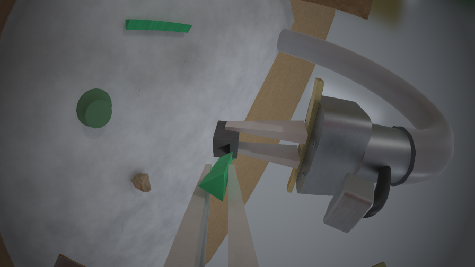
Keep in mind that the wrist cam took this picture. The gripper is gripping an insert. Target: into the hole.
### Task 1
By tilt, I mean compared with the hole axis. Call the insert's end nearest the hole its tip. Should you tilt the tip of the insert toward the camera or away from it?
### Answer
toward

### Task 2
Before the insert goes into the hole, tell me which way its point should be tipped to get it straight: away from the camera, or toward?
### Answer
Toward

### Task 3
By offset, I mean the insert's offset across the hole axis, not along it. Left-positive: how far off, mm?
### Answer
-4 mm

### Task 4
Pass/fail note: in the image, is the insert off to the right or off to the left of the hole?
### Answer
Off to the right

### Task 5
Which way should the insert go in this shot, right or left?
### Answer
It should go left.

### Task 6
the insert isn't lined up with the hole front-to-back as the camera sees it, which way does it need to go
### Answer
forward, toward the camera

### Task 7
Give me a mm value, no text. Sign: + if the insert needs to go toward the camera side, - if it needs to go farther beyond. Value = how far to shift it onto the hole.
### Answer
5
